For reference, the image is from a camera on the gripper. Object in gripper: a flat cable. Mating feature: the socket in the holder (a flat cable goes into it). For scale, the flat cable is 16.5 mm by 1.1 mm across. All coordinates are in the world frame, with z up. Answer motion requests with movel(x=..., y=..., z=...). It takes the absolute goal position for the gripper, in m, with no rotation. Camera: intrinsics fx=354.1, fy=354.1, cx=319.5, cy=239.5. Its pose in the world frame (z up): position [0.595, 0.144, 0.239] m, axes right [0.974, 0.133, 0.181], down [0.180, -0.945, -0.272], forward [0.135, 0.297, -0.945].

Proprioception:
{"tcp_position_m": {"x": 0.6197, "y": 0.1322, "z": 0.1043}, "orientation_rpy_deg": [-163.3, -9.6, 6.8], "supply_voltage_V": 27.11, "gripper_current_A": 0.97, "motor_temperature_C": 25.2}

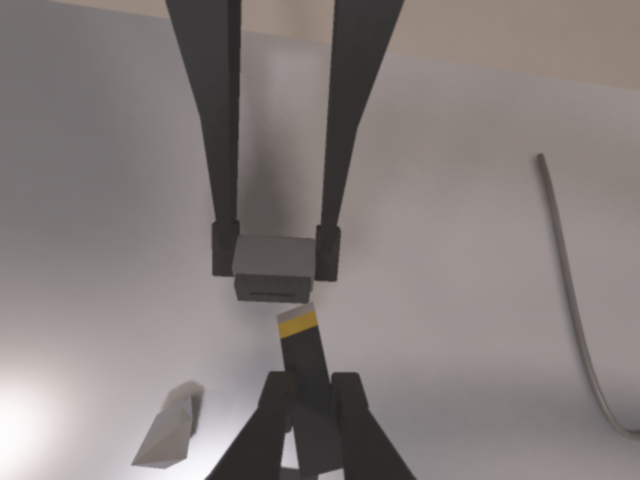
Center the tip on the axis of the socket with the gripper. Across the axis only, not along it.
movel(x=0.6104, y=0.1322, z=0.1060)
